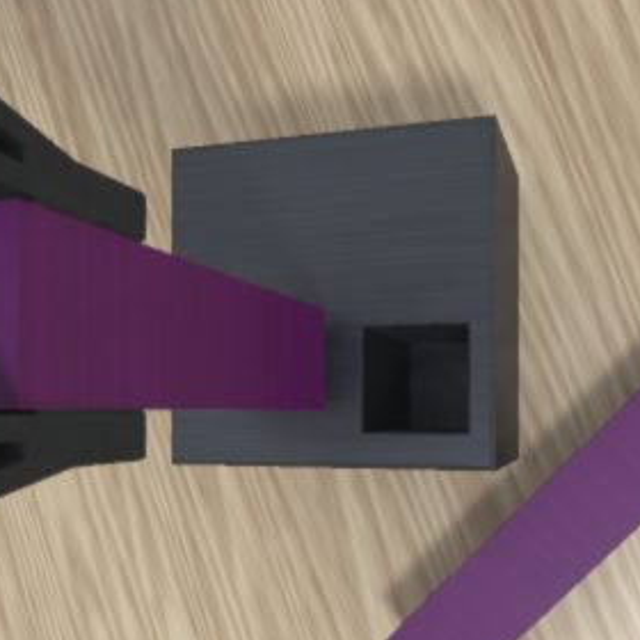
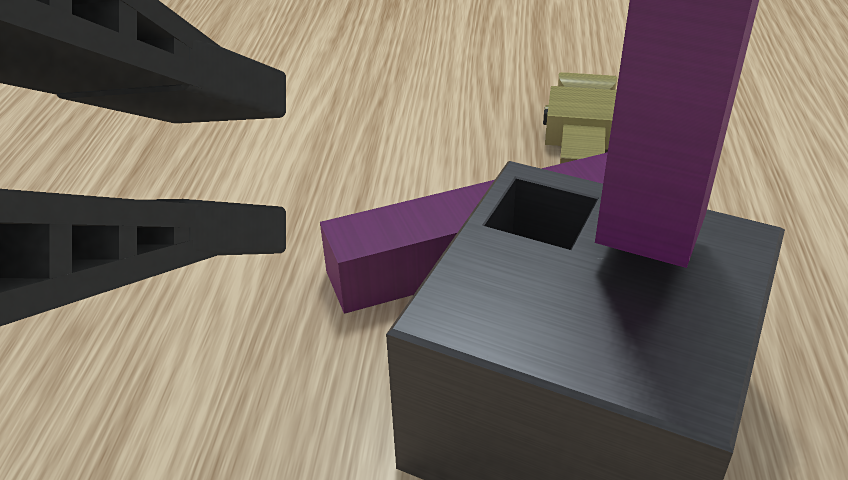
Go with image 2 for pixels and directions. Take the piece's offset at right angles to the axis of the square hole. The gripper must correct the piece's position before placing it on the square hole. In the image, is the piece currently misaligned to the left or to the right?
To the right

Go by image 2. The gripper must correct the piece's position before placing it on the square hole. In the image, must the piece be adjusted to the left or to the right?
To the left

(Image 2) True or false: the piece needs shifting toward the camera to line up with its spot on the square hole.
False
